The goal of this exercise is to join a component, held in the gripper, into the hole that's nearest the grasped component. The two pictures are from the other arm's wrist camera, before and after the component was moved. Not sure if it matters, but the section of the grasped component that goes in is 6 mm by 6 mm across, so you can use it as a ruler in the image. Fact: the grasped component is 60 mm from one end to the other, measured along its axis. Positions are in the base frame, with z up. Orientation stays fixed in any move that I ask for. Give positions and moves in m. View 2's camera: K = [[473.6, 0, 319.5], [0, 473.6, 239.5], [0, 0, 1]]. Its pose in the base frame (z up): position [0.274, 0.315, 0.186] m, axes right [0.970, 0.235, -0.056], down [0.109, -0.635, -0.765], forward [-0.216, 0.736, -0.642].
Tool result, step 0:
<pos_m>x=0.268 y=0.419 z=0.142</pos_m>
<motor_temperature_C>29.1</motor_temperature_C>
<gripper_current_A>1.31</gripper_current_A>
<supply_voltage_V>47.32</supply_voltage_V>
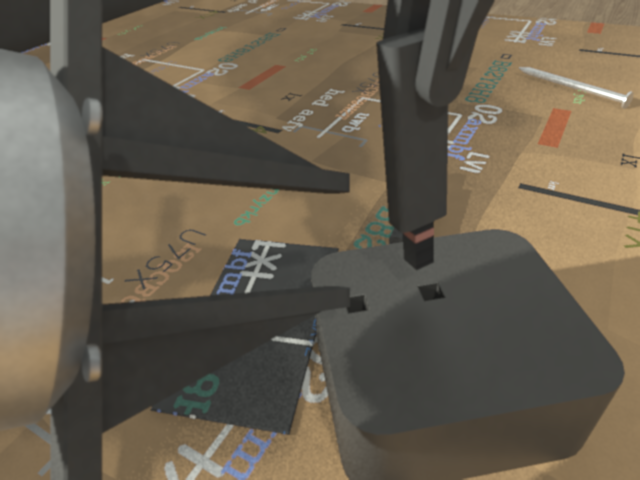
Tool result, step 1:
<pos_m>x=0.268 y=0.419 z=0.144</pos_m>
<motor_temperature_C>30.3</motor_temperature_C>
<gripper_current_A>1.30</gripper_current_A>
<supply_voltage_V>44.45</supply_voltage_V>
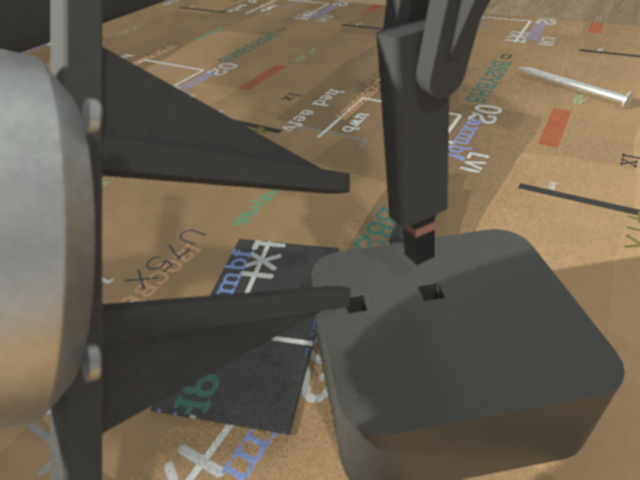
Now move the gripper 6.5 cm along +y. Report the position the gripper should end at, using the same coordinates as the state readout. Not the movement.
x=0.268 y=0.484 z=0.144

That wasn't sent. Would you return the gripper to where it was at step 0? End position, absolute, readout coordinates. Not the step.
x=0.268 y=0.419 z=0.142
